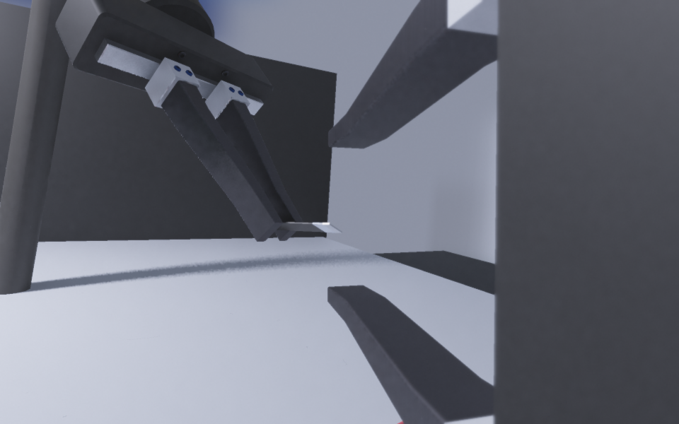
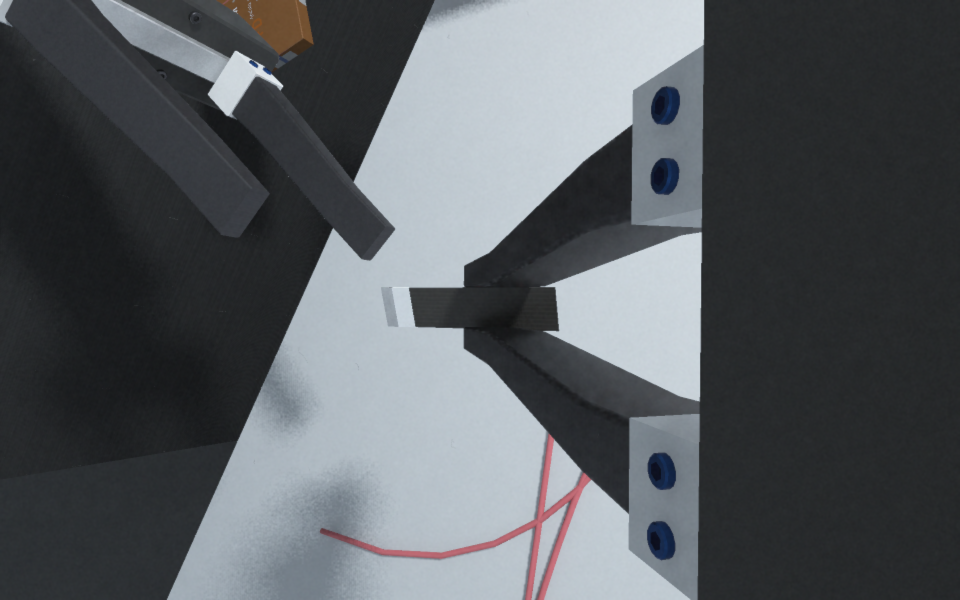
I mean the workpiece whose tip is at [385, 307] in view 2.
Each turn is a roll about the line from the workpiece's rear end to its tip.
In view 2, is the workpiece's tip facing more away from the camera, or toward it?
away

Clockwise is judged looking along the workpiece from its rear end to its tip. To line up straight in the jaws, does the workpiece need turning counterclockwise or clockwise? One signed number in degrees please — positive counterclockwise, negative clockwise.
-19
